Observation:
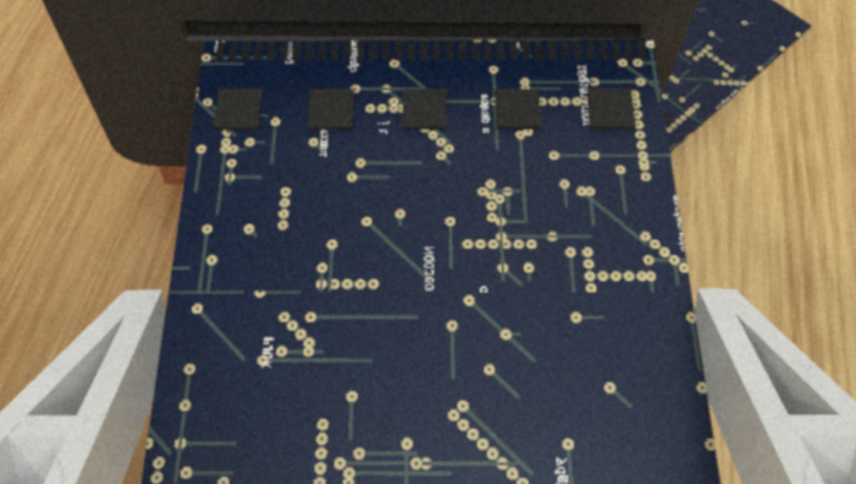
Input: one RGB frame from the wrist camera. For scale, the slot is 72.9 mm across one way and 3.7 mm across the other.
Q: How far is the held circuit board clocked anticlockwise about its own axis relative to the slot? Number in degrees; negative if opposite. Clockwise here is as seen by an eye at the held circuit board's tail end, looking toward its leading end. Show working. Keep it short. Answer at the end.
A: Across its leading end, its midline runs from (214,43) to (642,41)
Matched to the slot, that would run from (213,41) to (641,44)
So it's rolled about 1° anticlockwise
=> 1
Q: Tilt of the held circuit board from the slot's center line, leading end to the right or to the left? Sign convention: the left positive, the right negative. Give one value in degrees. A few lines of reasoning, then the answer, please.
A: Leading end at (427,42)
50 mm back along its center line: (429,348)
If it were straight, that would be at (430,340)
The difference has a component of 0.5 px to the left
At about 7.66 px/mm, that's 0.5 / 7.66 = 0.1 mm
Its tail end leans asin(0.1 / 50) = 0° that way
=> 0
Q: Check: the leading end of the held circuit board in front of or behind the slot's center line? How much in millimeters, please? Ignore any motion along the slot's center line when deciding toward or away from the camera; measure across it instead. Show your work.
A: Leading end at (427,42), slot at (413,32)
Gap along the axis ≈ 2.4 mm
Pushed straight in, it lands at (427,30)
Its miss has a component of 1.5 px toward the viewer
Scale that way ≈ 4.1 px/mm
Offset = 1.5 / 4.1 = 0.4 mm
=> 0.4 mm in front
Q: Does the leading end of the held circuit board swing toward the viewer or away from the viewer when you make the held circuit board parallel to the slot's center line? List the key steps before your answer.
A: Leading end at (427,42)
50 mm back along its center line: (429,348)
If it were straight, that would be at (430,340)
The difference has a component of 9.1 px away from the viewer
At about 2.89 px/mm, that's 9.1 / 2.89 = 3.1 mm
Its tail end leans asin(3.1 / 50) = 4° that way, so its leading end points toward the viewer
=> away
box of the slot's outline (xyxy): [183, 23, 642, 41]
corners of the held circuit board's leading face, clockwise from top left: (213,40), (643,38), (641,44), (215,46)
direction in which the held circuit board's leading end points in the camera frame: [0.00, -0.87, 0.50]
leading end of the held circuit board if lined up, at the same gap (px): (412,44)
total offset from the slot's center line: 2.4 mm
